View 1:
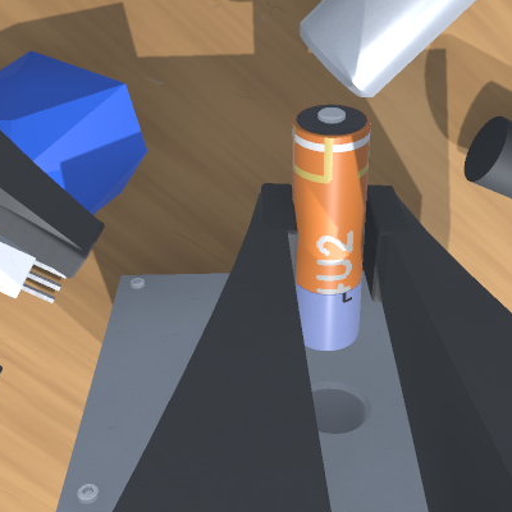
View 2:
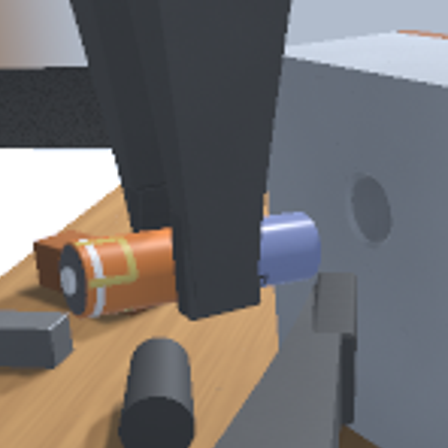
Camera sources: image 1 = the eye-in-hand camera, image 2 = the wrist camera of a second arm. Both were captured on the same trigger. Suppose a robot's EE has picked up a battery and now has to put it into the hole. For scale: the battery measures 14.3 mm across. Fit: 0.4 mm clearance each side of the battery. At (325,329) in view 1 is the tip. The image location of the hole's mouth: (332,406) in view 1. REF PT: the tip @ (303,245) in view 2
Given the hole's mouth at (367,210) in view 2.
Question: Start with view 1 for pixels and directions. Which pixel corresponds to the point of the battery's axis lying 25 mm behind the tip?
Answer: (328,232)

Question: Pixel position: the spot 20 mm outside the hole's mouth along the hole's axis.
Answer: (334,330)

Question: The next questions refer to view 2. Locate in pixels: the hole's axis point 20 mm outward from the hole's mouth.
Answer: (289,229)

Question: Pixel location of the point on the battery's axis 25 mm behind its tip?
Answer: (196,261)

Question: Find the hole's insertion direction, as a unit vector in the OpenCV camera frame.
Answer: [0.81, -0.24, 0.53]

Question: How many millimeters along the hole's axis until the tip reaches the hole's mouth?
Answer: 18 mm

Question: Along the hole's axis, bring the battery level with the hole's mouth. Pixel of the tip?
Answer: (372,227)

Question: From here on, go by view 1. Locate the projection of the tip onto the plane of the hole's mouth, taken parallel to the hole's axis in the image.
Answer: (323,395)

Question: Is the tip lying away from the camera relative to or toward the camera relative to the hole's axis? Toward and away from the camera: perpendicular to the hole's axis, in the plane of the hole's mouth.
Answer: away

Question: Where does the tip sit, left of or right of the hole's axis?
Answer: left

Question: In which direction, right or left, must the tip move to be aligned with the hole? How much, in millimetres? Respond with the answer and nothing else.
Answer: 2 mm right

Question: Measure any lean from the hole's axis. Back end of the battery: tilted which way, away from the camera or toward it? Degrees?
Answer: Toward the camera, 6°

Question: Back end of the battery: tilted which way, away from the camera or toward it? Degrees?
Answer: Toward the camera, 6°
